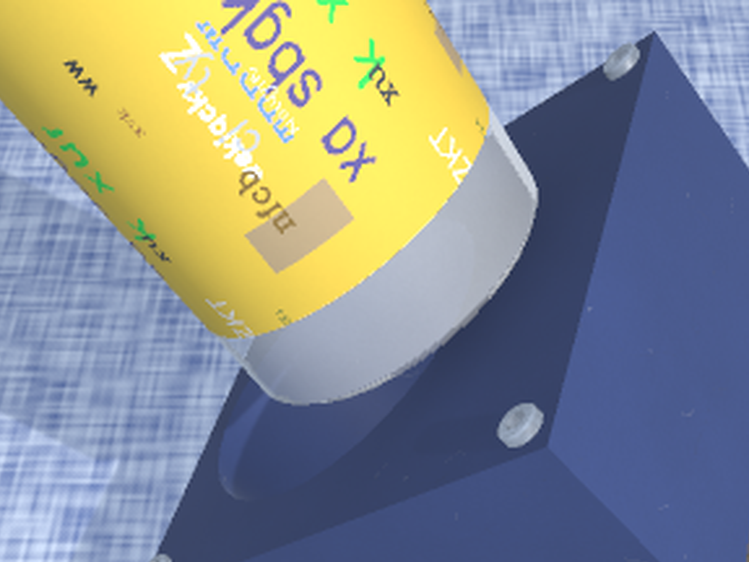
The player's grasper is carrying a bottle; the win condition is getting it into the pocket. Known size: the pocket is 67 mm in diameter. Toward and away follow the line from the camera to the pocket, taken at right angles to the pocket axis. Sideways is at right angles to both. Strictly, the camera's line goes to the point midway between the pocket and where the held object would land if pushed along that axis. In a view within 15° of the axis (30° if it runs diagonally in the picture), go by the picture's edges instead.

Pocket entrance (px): (338, 356)
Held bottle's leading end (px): (395, 286)
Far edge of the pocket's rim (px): (300, 312)
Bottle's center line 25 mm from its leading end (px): (312, 175)
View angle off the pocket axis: 68°
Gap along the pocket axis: 4 mm
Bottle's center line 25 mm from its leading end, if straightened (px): (297, 186)
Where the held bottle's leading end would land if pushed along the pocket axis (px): (409, 301)
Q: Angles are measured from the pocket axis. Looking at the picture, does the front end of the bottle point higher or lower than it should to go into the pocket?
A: lower
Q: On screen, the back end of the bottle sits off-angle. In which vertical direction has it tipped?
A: Up
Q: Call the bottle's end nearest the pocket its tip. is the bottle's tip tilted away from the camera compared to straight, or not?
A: yes
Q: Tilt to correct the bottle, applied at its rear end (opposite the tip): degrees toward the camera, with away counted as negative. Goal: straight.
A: -4°
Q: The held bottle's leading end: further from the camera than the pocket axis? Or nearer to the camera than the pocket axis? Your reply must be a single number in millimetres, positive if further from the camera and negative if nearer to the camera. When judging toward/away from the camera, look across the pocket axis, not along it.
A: -7
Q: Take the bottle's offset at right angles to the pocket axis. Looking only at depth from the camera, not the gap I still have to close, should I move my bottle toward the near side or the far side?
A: Toward the far side.
